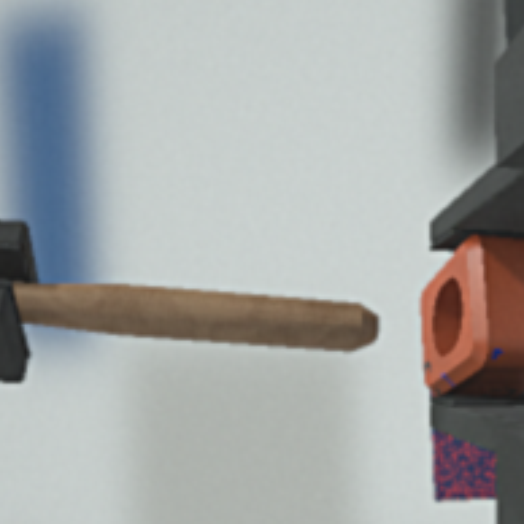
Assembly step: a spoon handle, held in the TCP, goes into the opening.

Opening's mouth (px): [446, 317]
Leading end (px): [375, 329]
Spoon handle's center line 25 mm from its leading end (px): [249, 319]
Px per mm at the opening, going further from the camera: 1.5
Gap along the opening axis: 16.4 mm
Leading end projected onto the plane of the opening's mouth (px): [453, 332]
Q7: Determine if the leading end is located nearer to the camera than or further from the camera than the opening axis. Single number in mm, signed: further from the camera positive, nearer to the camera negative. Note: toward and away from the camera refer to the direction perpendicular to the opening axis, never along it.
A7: -4.5
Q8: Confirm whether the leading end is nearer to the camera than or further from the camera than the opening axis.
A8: Nearer
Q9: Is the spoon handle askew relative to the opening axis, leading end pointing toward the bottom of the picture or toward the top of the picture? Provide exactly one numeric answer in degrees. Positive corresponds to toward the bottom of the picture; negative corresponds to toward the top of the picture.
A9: 2
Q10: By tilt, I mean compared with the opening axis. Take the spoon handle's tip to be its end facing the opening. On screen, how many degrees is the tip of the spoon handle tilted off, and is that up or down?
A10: 2°, down
